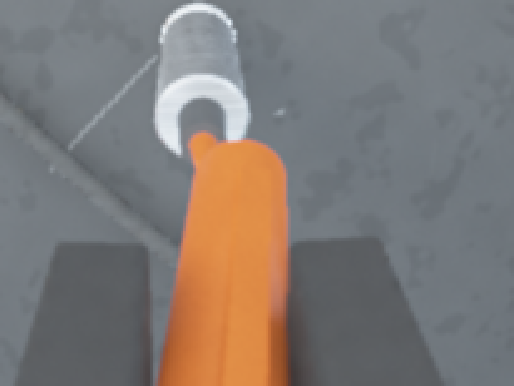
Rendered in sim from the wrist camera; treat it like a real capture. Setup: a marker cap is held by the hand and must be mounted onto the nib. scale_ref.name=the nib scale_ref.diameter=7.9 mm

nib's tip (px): (204, 164)
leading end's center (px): (240, 178)
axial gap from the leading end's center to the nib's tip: 1.7 mm
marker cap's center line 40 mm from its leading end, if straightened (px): (263, 344)
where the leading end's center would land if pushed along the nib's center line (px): (239, 173)
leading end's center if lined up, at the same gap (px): (204, 169)
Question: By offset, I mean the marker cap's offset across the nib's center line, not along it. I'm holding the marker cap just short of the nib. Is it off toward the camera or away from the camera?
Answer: It's off away from the camera.
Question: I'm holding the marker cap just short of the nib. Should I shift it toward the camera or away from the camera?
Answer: I should shift it toward the camera.
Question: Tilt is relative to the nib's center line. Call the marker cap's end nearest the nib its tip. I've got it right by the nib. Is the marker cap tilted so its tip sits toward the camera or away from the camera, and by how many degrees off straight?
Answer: Tip toward the camera, 4°
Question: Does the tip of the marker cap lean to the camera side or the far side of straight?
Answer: It leans to the camera side, by 4°.
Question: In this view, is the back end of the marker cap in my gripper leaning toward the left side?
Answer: Yes
